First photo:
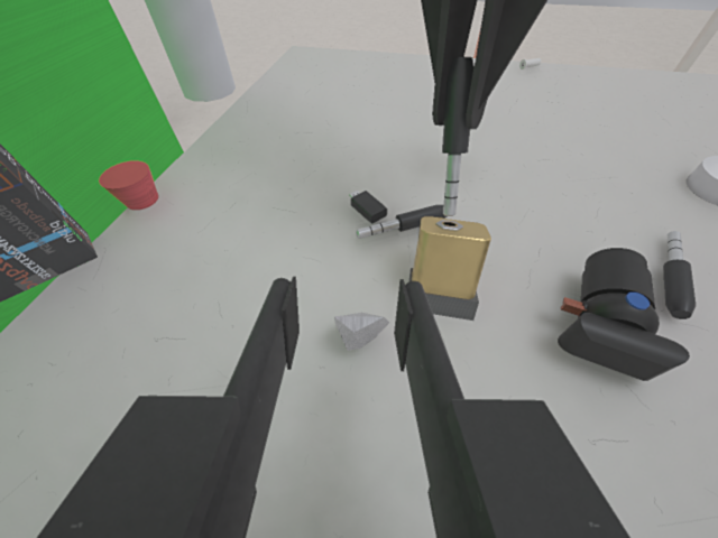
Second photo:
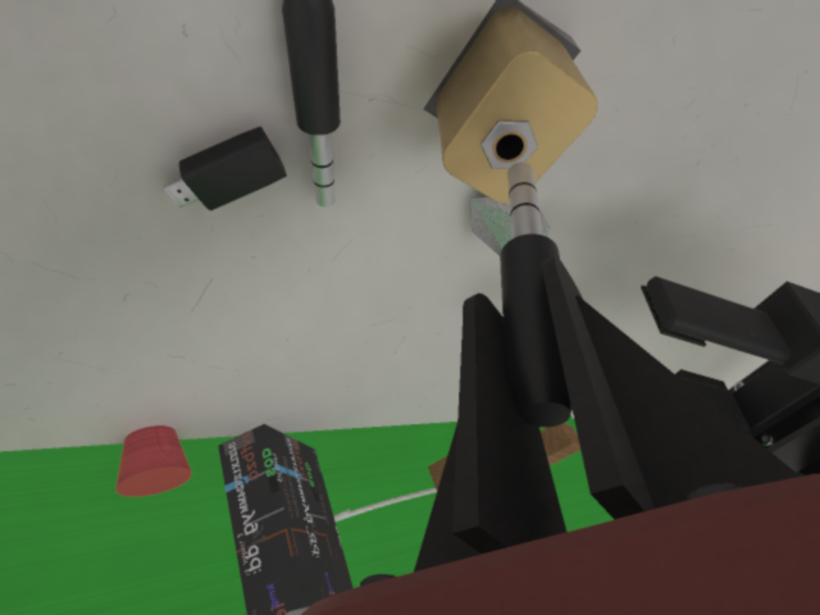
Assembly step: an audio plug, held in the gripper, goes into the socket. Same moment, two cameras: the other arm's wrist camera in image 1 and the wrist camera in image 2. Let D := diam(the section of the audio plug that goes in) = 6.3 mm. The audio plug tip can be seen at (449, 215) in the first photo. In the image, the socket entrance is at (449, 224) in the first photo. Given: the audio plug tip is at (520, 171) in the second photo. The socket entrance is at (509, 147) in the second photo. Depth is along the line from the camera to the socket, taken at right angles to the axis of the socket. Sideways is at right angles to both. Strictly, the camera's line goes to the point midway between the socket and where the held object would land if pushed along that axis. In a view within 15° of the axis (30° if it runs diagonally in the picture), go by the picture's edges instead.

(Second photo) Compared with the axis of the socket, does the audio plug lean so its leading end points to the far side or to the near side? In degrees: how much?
2 degrees to the near side
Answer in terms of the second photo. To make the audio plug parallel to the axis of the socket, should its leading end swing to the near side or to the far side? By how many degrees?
2 degrees to the far side
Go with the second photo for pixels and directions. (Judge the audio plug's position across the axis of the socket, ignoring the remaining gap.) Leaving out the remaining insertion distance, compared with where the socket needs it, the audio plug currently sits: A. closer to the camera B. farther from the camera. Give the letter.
B
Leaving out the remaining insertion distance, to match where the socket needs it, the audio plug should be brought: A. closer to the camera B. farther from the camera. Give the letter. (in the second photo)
A
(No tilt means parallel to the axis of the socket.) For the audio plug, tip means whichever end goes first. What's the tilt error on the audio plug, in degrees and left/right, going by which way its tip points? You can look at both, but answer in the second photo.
6° right
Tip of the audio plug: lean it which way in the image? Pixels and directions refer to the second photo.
Left
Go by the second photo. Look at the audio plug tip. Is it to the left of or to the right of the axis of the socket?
right
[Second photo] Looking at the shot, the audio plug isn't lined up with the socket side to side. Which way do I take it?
Left
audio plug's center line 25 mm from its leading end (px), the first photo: (453, 163)
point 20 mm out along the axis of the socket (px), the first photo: (457, 185)
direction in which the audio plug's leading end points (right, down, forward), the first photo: [0.04, 0.90, 0.44]
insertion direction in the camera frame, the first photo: [-0.06, 0.87, 0.48]
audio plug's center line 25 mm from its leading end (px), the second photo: (527, 239)
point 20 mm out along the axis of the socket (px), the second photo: (522, 190)
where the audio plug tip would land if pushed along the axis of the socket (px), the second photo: (516, 159)
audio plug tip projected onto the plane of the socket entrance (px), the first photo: (446, 226)
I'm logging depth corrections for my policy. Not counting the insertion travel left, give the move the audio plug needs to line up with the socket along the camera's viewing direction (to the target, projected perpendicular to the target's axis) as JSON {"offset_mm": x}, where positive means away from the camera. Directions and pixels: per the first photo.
{"offset_mm": 3.7}
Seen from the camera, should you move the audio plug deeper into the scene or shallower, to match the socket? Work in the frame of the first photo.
Deeper
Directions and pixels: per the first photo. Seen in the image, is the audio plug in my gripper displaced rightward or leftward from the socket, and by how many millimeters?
Leftward, 1.1 mm
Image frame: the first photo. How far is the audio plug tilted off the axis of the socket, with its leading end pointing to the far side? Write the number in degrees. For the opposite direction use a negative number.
-1
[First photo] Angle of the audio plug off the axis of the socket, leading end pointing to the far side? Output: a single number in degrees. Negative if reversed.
-1
